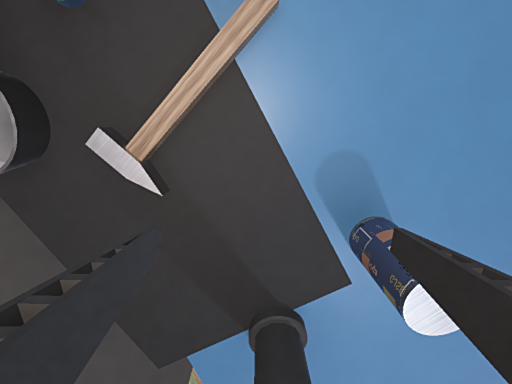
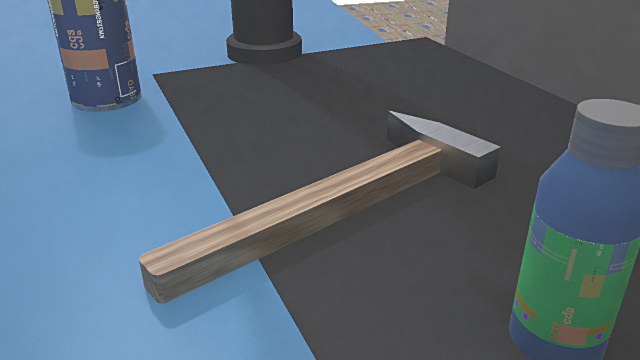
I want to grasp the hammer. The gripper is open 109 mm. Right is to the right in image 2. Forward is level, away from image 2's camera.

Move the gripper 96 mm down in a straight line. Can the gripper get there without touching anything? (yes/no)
yes
